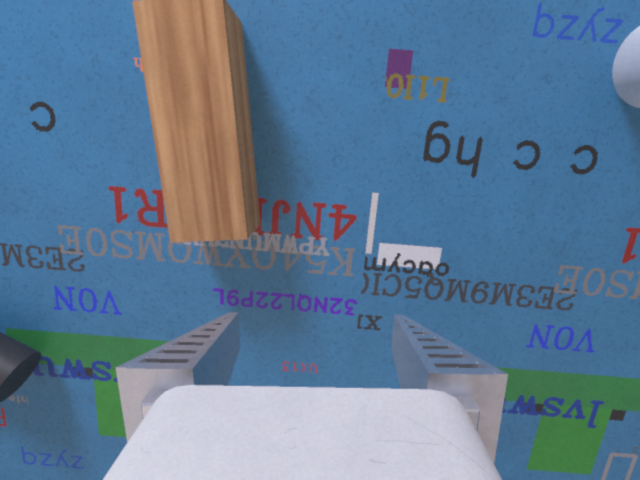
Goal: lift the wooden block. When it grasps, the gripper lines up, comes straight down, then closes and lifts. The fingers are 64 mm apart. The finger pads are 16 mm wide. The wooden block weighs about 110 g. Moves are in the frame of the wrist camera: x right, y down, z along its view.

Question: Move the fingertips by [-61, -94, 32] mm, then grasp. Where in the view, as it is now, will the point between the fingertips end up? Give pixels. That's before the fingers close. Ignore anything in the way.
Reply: [196, 130]

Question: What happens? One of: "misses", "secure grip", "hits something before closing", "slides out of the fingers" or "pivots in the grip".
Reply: secure grip

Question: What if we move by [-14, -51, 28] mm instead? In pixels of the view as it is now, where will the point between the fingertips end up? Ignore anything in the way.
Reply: [288, 213]

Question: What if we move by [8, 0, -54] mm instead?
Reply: [342, 380]
